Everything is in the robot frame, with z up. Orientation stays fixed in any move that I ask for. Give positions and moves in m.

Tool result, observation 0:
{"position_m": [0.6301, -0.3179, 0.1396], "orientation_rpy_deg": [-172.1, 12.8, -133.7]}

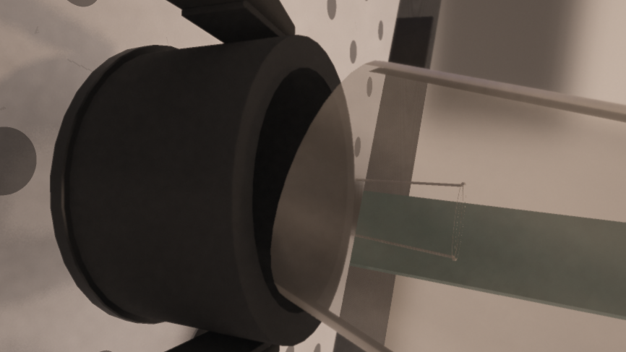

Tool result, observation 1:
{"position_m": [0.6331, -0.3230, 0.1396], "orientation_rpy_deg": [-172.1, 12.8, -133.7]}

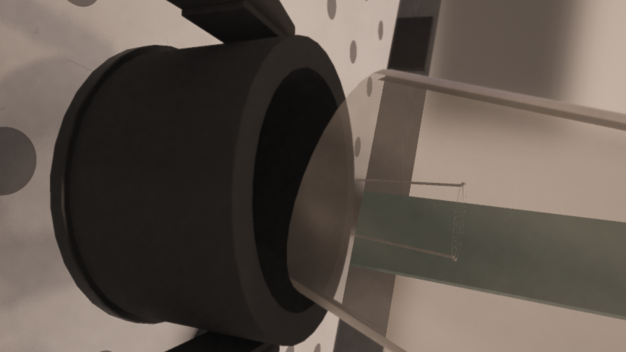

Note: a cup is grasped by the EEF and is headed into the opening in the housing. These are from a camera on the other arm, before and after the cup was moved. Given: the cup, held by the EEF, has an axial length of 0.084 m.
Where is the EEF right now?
[0.6331, -0.3230, 0.1396]
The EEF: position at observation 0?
[0.6301, -0.3179, 0.1396]
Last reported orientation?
[-172.1, 12.8, -133.7]
